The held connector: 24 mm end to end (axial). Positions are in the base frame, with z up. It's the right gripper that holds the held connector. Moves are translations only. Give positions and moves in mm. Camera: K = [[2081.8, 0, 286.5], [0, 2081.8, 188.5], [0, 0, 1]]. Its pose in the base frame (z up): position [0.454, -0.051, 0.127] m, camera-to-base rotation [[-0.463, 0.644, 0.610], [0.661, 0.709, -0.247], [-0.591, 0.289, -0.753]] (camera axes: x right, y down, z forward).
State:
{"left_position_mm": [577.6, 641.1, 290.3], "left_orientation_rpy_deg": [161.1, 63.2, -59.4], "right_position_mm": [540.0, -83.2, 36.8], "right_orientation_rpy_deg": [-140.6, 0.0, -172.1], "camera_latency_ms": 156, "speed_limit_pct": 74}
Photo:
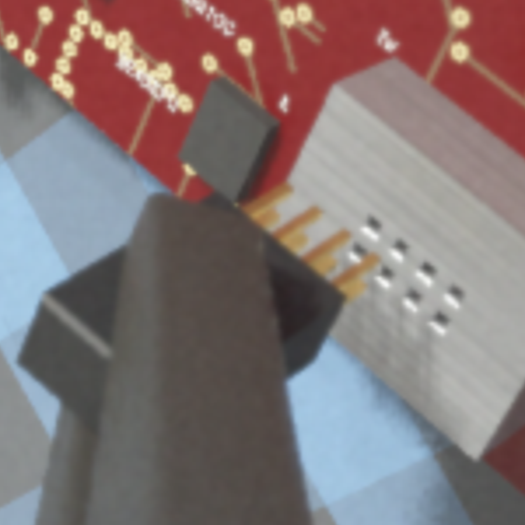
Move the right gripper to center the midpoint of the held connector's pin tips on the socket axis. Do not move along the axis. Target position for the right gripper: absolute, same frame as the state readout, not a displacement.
[542.1, -78.8, 36.8]
